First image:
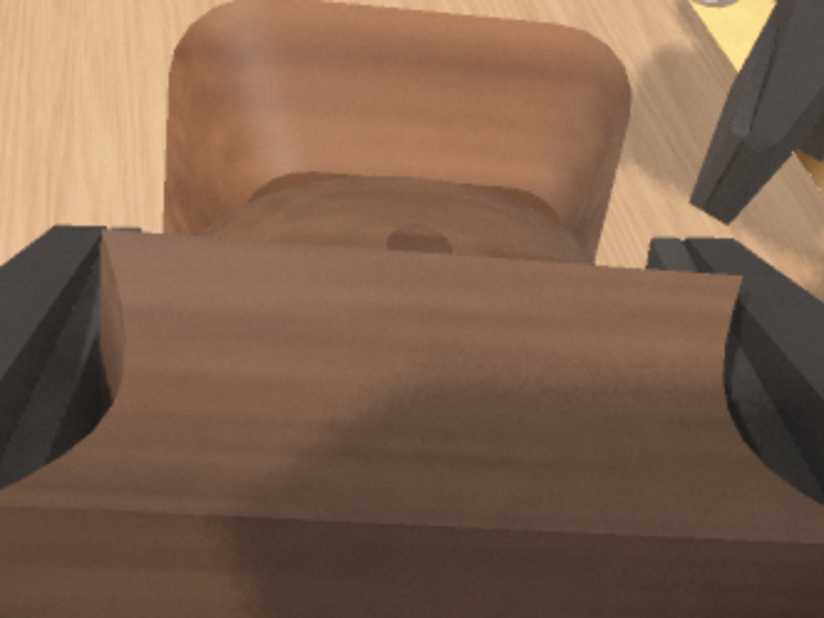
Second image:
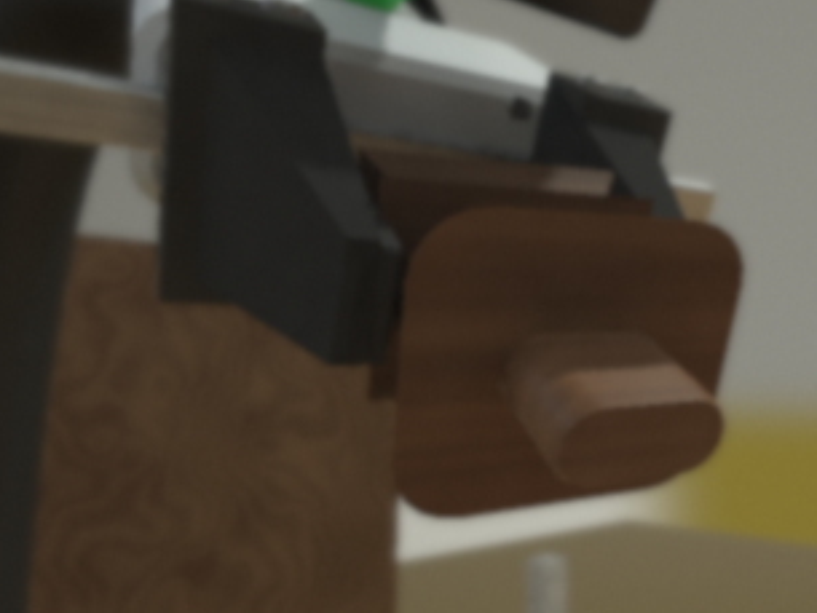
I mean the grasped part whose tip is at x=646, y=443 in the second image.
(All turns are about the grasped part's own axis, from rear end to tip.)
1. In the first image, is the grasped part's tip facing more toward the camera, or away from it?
Away
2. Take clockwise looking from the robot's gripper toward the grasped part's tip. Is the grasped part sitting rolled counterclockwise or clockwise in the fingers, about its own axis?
Clockwise
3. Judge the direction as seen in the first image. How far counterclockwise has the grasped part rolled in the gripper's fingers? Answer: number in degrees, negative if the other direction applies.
-4
